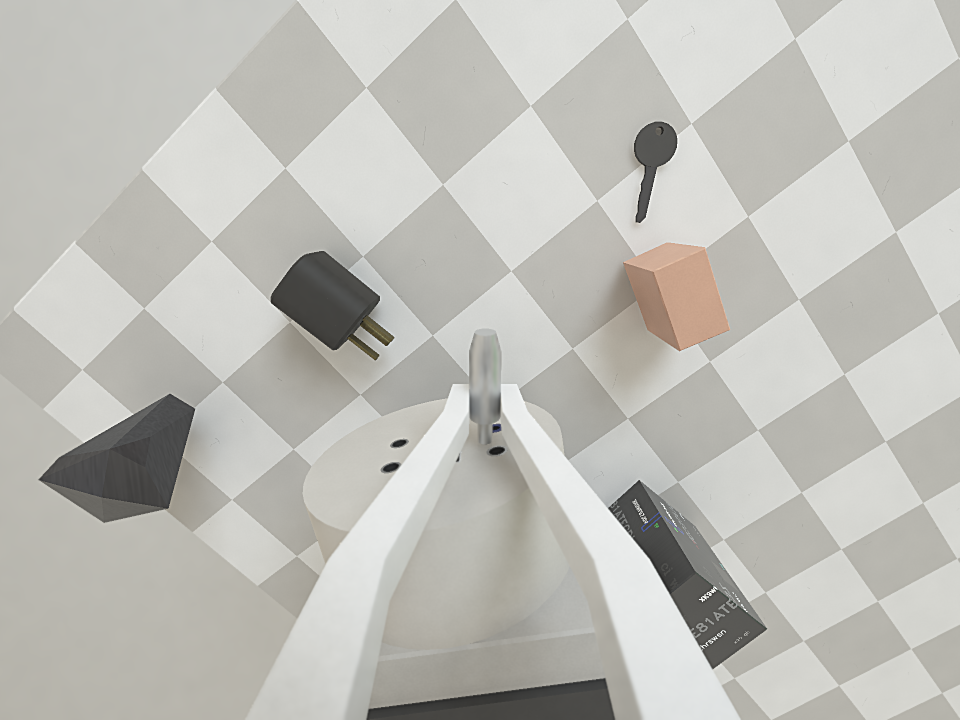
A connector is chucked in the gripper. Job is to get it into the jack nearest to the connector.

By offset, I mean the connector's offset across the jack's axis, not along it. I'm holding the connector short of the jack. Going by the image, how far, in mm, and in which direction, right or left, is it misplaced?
3.9 mm, left
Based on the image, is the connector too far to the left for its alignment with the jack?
Yes
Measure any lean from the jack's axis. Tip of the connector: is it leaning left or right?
Left.
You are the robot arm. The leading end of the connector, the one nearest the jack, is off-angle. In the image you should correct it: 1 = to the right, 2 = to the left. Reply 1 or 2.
1
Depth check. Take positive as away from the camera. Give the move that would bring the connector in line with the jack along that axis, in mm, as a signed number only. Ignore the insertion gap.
-4.2
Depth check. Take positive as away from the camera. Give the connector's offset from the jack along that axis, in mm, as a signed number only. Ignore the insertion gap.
+4.2
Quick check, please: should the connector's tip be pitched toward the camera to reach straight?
Yes
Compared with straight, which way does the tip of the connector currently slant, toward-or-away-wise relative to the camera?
Away from the camera
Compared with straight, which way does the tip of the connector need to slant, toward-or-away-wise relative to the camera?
Toward the camera
